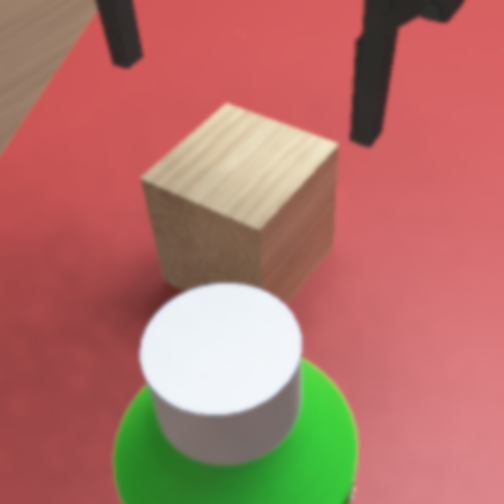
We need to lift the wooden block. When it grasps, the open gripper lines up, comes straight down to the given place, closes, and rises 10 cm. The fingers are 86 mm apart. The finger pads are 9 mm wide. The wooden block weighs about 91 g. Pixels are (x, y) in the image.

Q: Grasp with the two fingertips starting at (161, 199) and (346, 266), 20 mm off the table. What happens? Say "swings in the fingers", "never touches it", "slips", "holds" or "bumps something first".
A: holds
